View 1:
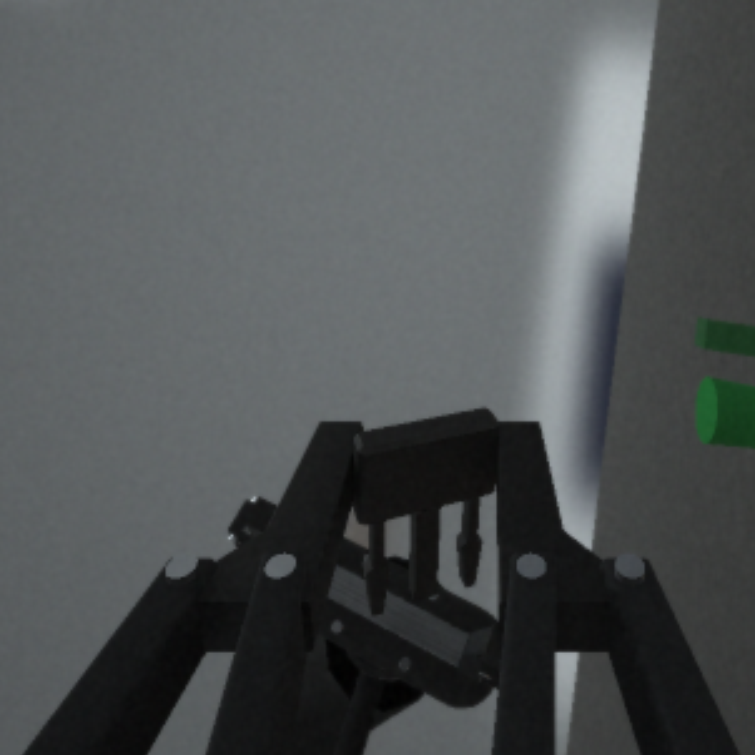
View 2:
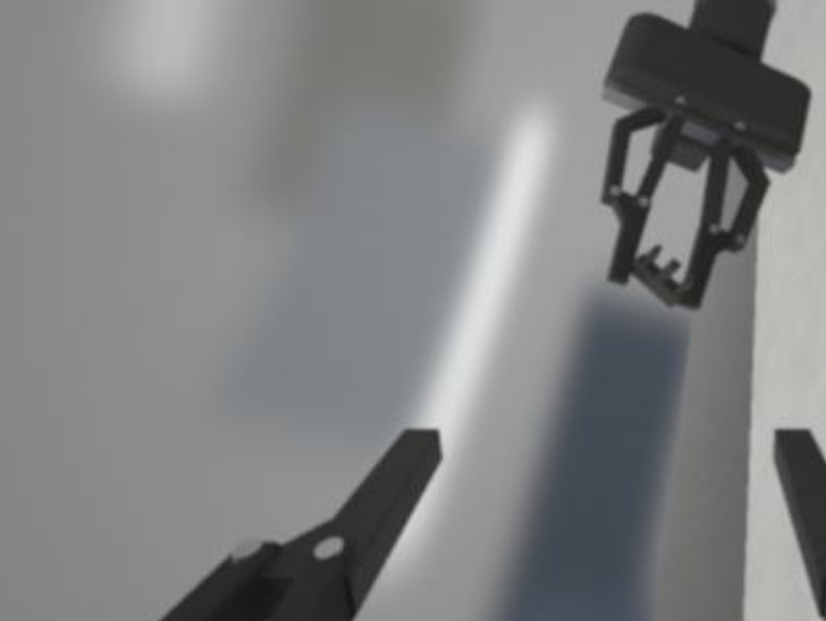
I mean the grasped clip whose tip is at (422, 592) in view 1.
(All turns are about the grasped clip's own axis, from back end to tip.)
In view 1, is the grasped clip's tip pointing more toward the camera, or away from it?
Away
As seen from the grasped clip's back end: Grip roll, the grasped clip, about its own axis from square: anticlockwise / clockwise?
Anticlockwise
